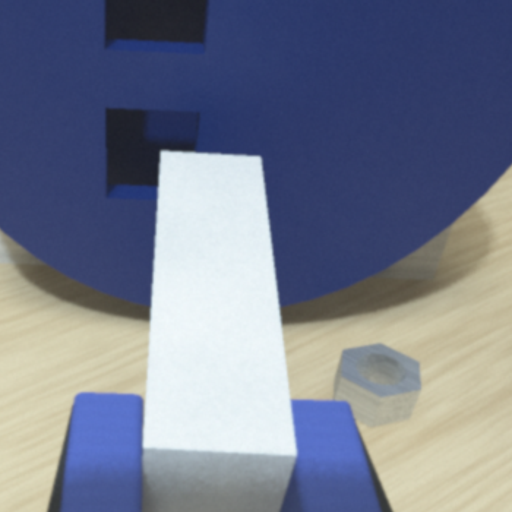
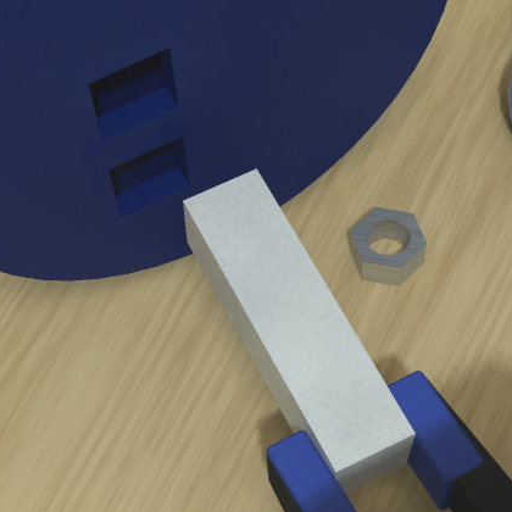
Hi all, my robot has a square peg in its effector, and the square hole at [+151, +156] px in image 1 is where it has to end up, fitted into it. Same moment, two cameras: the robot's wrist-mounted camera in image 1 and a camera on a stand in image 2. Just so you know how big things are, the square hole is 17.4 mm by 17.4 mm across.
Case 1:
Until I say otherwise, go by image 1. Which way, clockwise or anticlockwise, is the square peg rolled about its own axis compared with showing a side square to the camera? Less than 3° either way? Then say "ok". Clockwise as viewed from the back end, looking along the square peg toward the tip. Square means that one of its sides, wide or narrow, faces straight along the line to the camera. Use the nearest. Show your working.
Across its tip, its midline runs from [159, 196] to [253, 201]
Square to the camera, that would run from [159, 201] to [253, 197]
So it's rolled about 7° clockwise
Final answer: clockwise
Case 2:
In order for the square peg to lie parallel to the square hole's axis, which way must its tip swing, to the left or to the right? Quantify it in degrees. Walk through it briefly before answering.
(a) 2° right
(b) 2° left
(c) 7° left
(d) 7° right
Tip at [206, 199]
50 mm back along its center line: [210, 398]
If it were straight, that would be at [224, 376]
The difference has a component of 14.6 px to the left
At about 7.53 px/mm, that's 14.6 / 7.53 = 1.9 mm
Its back end leans asin(1.9 / 50) = 2° that way, so its tip points to the right
Final answer: b
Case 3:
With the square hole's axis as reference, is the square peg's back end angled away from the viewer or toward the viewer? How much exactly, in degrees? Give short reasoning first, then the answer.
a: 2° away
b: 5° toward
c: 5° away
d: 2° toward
Tip at [206, 199]
50 mm back along its center line: [210, 398]
If it were straight, that would be at [224, 376]
The difference has a component of 22.8 px away from the viewer
At about 5.71 px/mm, that's 22.8 / 5.71 = 4.0 mm
Its back end leans asin(4.0 / 50) = 5° that way, so its tip points toward the viewer
Final answer: c
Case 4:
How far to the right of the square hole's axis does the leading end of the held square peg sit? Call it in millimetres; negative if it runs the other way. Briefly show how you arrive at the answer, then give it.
Tip at [206, 199], square hole at [151, 156]
Gap along the axis ≈ 13.1 mm
Pushed straight in, it lands at [202, 168]
Its miss has a component of 51.3 px to the right
Scale that way ≈ 5.19 px/mm
Offset = 51.3 / 5.19 = 9.9 mm
Final answer: 9.9
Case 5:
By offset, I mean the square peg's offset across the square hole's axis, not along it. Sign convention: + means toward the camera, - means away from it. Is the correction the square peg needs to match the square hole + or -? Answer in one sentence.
The correction is +.
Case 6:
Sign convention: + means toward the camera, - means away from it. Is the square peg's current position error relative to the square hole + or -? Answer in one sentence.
The error is -.
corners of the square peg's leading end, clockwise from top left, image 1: [161, 151], [260, 156], [246, 242], [157, 237]
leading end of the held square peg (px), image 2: [221, 206]
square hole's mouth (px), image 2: [150, 178]
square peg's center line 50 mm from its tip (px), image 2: [332, 398]
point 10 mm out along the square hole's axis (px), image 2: [171, 210]
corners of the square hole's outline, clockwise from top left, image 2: [108, 170], [182, 136], [190, 185], [120, 218]
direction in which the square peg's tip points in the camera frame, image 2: [-0.45, -0.81, 0.37]
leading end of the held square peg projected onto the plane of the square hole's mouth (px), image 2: [193, 163]
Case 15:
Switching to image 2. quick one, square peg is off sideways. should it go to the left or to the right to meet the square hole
to the left
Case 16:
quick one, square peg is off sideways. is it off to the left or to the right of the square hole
to the right
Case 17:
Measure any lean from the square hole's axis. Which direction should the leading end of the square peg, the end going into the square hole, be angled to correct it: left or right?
left
